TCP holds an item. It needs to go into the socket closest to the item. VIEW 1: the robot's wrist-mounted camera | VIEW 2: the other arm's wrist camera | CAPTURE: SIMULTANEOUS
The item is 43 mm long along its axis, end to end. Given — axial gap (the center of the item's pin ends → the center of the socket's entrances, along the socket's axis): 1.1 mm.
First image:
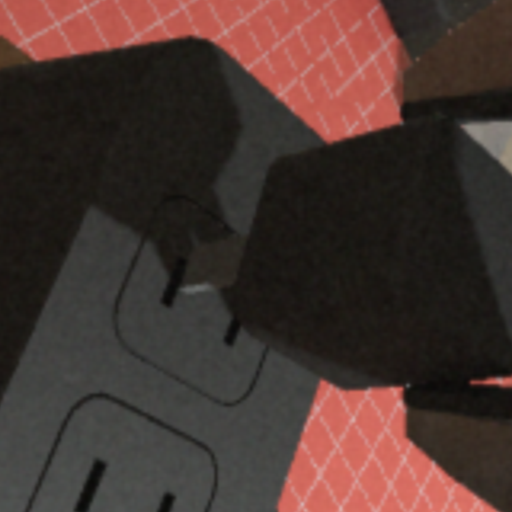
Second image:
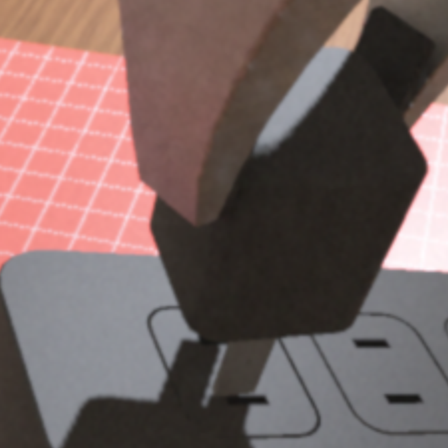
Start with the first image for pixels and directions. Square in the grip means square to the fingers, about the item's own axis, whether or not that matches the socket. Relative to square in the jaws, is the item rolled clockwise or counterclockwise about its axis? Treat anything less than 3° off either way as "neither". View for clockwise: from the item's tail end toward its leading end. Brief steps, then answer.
Across its leading end, its midline runs from [216, 311] to [228, 270]
Square in the fingers, that would run from [224, 313] to [219, 268]
So it's rolled about 29° clockwise
So: Clockwise
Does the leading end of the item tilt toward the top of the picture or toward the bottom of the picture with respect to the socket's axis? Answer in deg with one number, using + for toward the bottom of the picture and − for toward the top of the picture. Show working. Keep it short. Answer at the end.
Leading end at [222, 290]
30 mm back along its center line: [389, 261]
If it were straight, that would be at [393, 300]
The difference has a component of 38.2 px toward the top of the picture
At about 8.36 px/mm, that's 38.2 / 8.36 = 4.6 mm
Its tail end leans asin(4.6 / 30) = 9° that way, so its leading end points toward the bottom of the picture
So: 9
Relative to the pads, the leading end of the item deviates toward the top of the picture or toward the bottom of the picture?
Down
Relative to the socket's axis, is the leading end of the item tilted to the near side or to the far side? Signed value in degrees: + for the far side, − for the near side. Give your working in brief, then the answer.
If it were straight, the item would be seen about 43° from end-on
It's seen about 42° from end-on
Its tail end leans 43 - 42 = 1° to the near side, so its leading end points to the far side
So: 1
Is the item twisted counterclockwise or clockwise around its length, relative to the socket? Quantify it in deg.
0°
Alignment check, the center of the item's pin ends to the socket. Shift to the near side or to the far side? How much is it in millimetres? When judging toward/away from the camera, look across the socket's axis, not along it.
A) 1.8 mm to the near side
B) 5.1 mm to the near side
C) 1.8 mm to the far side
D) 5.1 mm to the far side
A
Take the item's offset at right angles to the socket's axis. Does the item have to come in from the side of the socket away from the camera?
Yes
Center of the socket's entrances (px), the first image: [206, 302]
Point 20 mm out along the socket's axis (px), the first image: [314, 309]
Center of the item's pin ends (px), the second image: [219, 359]
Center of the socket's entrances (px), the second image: [232, 369]
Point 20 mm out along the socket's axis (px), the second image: [282, 262]
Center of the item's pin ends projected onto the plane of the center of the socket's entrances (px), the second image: [217, 364]
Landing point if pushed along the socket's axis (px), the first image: [217, 290]
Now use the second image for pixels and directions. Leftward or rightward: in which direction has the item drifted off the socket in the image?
Leftward
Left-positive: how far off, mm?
2.5 mm
